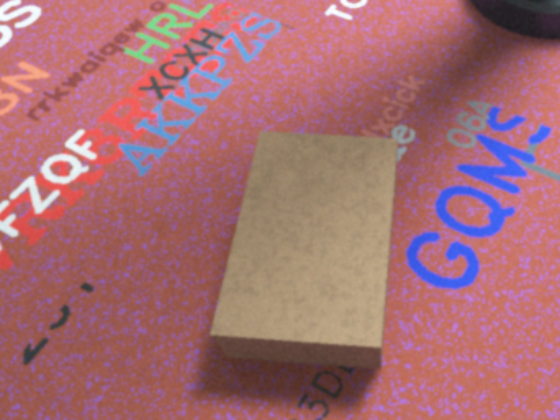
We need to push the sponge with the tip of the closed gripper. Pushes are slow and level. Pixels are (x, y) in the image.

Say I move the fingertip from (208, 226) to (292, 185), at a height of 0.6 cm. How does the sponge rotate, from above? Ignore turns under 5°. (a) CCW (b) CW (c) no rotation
b
